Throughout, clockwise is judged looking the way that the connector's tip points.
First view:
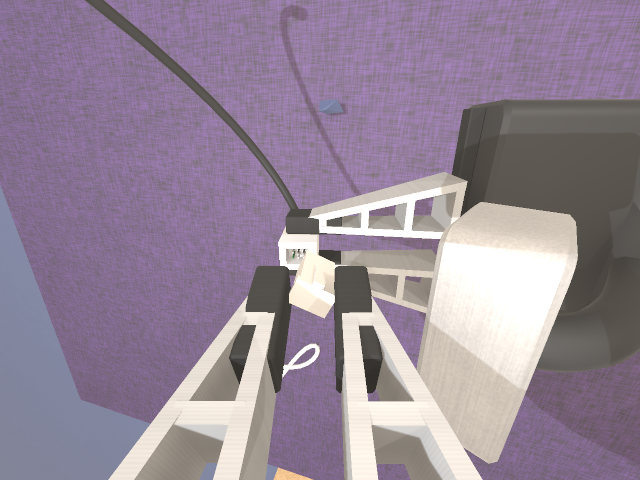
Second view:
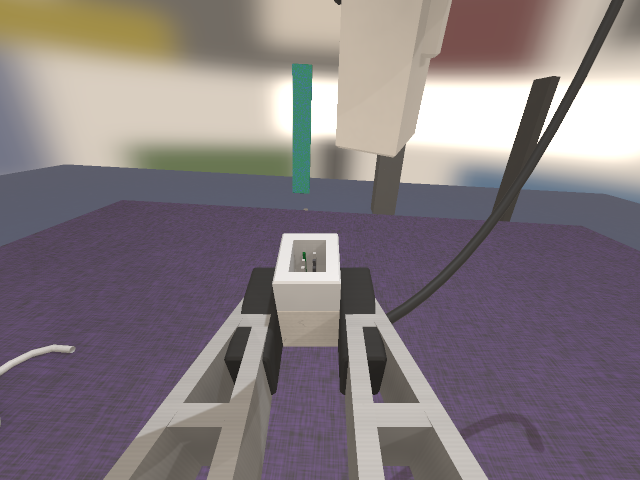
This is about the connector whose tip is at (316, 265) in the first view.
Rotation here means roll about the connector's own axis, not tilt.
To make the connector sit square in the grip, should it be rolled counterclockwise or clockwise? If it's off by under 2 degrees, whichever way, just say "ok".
counterclockwise
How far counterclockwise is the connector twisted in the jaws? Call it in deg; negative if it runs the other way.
-26.6
